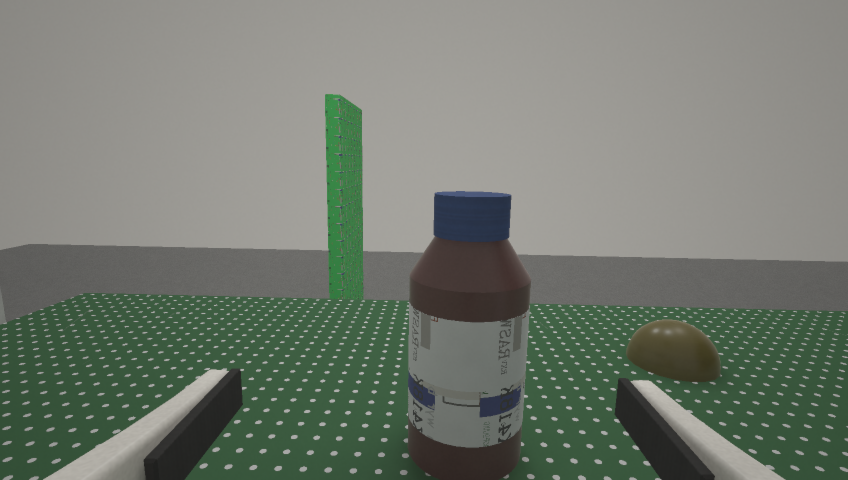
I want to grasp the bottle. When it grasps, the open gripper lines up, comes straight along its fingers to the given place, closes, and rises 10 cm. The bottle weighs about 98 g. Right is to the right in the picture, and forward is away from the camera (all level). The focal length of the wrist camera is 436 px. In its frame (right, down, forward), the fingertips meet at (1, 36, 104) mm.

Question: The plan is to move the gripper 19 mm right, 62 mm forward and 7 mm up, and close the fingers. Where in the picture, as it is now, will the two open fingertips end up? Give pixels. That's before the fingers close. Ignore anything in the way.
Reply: (358, 285) and (595, 290)

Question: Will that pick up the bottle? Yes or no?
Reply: Yes

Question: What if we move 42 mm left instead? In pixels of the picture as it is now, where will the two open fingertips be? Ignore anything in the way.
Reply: (69, 383) and (440, 393)

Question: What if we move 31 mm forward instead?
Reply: (283, 335) and (571, 342)
